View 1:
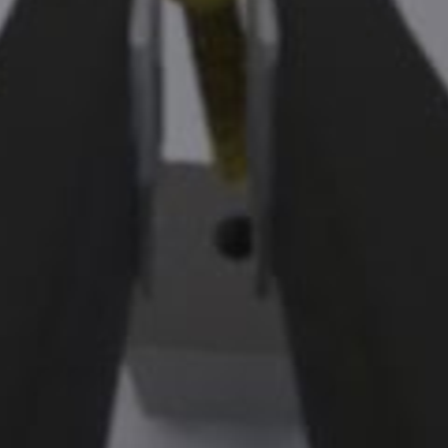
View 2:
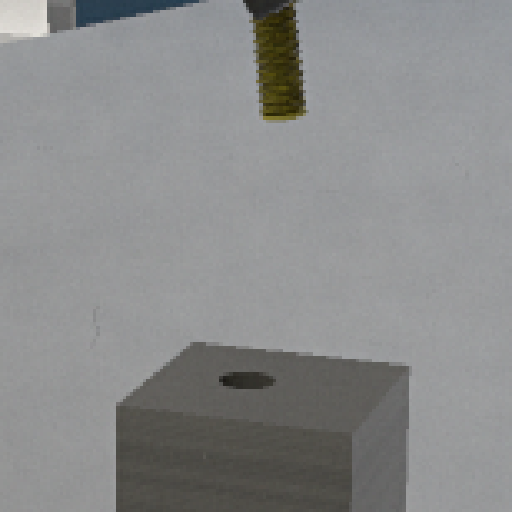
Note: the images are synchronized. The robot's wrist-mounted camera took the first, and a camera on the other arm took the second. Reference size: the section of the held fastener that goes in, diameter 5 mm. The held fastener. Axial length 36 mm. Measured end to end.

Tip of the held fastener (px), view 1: [239, 164]
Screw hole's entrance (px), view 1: [238, 237]
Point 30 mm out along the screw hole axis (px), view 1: [233, 128]
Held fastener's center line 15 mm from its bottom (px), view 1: [224, 81]
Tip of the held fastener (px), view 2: [283, 116]
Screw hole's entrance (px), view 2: [247, 380]
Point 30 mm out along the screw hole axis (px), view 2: [250, 102]
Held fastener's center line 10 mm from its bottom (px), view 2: [274, 20]
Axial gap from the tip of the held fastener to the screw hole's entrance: 0.0286 m
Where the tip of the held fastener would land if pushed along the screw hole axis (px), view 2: [279, 381]
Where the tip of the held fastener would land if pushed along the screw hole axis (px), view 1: [243, 263]
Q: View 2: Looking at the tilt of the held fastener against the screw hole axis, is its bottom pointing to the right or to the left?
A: Right
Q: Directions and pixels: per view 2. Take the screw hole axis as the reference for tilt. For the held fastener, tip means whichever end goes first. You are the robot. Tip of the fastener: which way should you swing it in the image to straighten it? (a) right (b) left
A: b
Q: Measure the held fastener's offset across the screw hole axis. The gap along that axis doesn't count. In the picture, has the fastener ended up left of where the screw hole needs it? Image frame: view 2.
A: No
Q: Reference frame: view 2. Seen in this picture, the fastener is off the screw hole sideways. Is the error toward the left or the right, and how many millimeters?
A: Toward the right, 3.4 mm
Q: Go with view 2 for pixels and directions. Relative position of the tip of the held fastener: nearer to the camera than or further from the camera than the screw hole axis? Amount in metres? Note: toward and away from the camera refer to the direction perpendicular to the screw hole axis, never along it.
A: 0.0002 m nearer
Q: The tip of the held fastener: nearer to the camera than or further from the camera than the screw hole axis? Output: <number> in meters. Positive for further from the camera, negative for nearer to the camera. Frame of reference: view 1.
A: -0.0034
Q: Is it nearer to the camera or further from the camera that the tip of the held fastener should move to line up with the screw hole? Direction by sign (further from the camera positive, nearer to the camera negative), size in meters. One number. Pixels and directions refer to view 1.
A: 0.0034
